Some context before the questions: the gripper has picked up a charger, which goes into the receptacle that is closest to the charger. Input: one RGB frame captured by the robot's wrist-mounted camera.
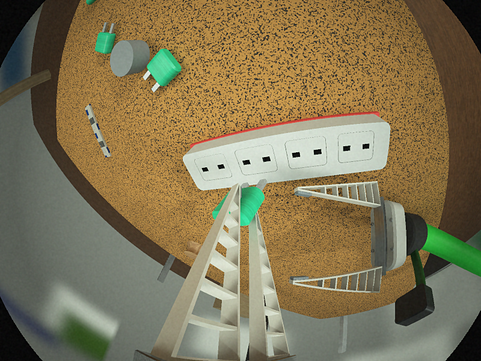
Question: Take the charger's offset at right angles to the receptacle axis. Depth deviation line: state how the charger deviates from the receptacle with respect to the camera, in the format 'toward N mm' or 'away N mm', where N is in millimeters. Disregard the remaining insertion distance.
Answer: away 7.5 mm
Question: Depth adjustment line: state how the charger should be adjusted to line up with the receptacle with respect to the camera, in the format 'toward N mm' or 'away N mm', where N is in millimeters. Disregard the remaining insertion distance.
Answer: toward 7.5 mm
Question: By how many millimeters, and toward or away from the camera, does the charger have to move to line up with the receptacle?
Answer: 7.5 mm toward the camera.
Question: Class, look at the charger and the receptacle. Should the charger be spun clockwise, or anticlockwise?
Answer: clockwise
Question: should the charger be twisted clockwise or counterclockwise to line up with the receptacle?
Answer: clockwise
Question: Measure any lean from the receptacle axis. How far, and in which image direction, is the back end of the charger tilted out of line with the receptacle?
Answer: 15° to the left
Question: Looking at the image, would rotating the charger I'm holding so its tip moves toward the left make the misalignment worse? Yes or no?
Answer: No
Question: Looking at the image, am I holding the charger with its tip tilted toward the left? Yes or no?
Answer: No
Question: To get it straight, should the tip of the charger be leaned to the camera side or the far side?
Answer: Lean it 8° to the far side.
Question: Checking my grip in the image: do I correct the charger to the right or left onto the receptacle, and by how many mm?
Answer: Left, 4.5 mm
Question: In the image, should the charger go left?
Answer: Yes
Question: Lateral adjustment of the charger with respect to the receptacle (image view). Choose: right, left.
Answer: Left
